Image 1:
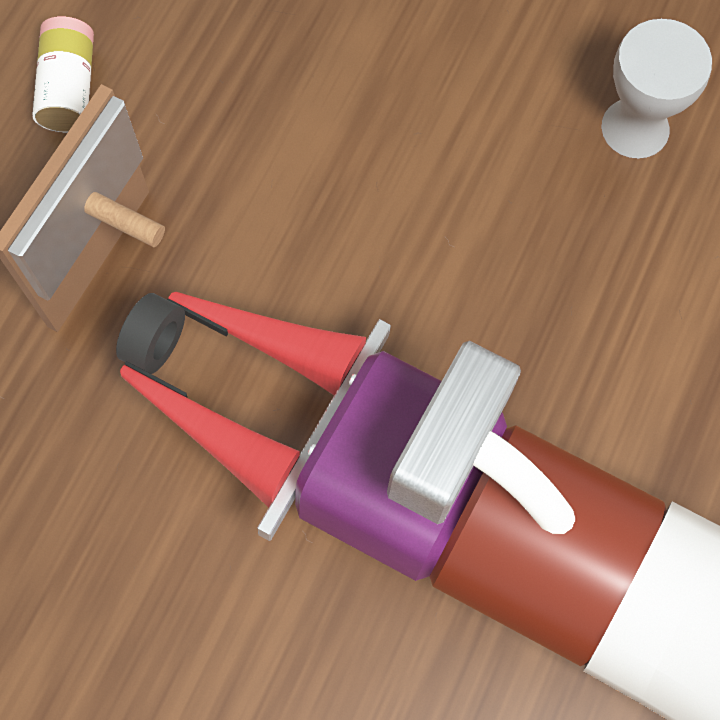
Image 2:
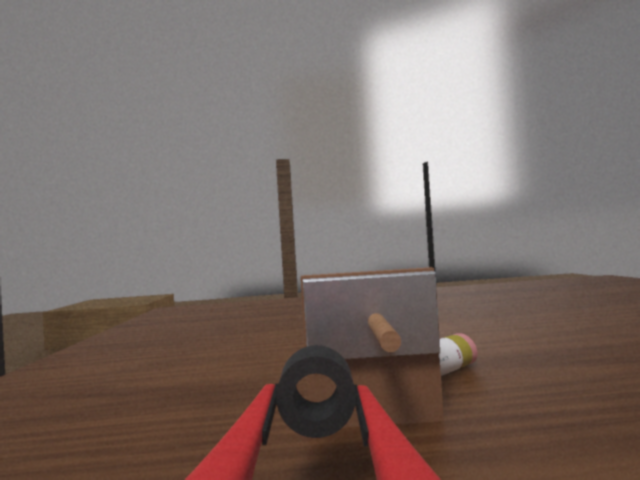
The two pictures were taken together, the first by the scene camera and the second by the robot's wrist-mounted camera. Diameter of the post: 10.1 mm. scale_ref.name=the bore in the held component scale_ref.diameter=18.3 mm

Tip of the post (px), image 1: [158, 236]
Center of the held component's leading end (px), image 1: [136, 326]
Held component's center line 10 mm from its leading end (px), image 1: [156, 336]
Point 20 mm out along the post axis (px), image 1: [199, 257]
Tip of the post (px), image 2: [390, 341]
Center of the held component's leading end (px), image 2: [316, 380]
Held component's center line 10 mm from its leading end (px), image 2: [316, 392]
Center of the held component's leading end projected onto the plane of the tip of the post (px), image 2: [316, 371]
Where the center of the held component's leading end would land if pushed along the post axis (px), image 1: [119, 317]

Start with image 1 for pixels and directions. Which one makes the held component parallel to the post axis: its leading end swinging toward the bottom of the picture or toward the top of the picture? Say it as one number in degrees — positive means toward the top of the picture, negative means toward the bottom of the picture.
1

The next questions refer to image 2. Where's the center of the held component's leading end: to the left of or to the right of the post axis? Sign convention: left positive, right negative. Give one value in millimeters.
38.0
